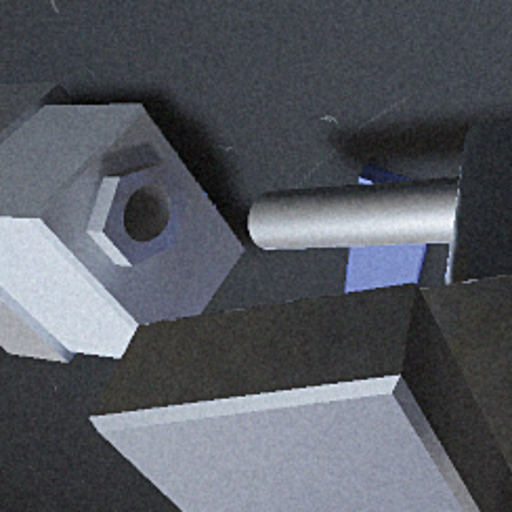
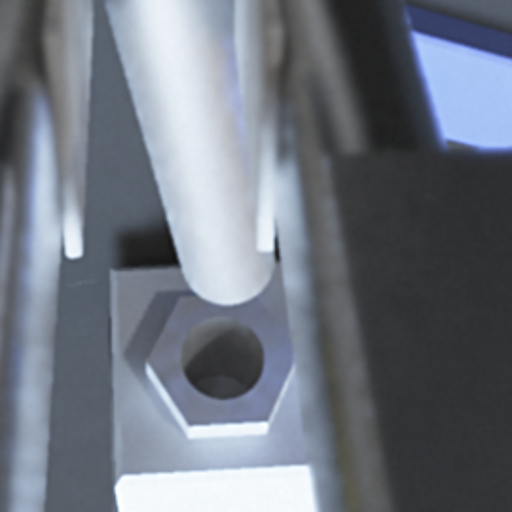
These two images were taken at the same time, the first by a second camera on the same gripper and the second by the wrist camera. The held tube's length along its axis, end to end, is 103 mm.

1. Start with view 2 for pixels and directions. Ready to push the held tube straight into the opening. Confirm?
No. Tilt the held tube's tail end 6.8° to the right, pivoting on its leading end. Then guide it straight in.
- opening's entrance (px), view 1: [148, 213]
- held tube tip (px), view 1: [270, 219]
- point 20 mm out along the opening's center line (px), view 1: [218, 216]
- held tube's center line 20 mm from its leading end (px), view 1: [347, 215]
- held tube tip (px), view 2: [228, 259]
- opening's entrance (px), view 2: [222, 357]
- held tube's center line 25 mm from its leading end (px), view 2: [206, 162]
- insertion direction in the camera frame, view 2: [0.03, 0.63, 0.77]
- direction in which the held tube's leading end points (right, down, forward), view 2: [0.15, 0.63, 0.76]
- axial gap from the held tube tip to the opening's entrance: 33.7 mm
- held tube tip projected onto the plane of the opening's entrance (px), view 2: [222, 357]
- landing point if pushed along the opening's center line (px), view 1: [148, 213]
